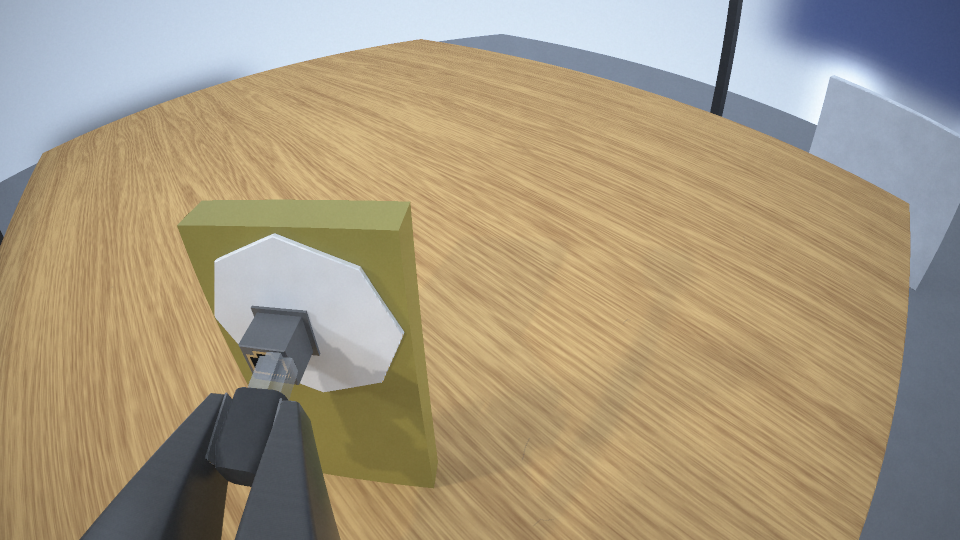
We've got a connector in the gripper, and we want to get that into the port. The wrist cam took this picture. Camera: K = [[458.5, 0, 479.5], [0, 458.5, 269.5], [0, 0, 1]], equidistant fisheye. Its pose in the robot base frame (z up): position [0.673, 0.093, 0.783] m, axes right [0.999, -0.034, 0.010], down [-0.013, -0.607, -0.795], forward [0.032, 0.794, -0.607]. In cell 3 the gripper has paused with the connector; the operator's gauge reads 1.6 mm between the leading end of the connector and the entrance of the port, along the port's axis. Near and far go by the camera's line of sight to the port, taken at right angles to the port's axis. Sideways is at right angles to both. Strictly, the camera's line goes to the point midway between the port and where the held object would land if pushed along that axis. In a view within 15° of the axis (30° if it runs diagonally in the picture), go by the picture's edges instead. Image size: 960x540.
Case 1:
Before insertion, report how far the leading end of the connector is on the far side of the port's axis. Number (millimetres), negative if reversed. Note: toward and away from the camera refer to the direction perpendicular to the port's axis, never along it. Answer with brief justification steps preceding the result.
Tip at (279, 363), port at (268, 366)
Gap along the axis ≈ 1.6 mm
Pushed straight in, it lands at (281, 359)
Its miss has a component of 11.9 px towards the camera
Scale that way ≈ 1.66 px/mm
Offset = 11.9 / 1.66 = 7.2 mm
Final answer: -7.2
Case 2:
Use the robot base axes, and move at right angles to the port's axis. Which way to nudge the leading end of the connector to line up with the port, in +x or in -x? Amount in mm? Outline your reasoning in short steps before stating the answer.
Move right ≈ -2.8 mm, along [0.83, -0.09, -0.56]
Move away from the camera ≈ 7.2 mm, along [-0.55, 0.06, -0.83]
x: -2.8 × 0.83 + 7.2 × -0.55 = -6.3 mm
Final answer: 6.3 mm -x
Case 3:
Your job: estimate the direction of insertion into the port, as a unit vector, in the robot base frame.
[0.10, 0.99, 0.00]
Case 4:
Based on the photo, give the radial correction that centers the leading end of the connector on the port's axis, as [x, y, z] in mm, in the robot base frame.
[-6.3, 0.7, -4.5]
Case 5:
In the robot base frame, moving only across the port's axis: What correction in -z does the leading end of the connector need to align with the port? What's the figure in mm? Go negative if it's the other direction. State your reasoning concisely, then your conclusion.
Move right ≈ -2.8 mm, along [0.83, -0.09, -0.56]
Move away from the camera ≈ 7.2 mm, along [-0.55, 0.06, -0.83]
z: -2.8 × -0.56 + 7.2 × -0.83 = -4.4 mm
Final answer: 4.4
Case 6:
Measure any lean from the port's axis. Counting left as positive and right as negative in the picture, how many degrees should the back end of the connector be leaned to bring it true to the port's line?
4°
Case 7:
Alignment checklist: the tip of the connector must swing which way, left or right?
right
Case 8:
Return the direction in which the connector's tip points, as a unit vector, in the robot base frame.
[0.03, 1.00, 0.03]
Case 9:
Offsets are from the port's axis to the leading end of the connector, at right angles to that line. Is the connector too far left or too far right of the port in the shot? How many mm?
Right, 2.8 mm
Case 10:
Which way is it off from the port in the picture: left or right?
Right
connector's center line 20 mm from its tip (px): (261, 415)
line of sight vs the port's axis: 57 degrees
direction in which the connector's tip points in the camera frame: [0.00, -0.63, 0.77]
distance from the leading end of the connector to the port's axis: 7.7 mm
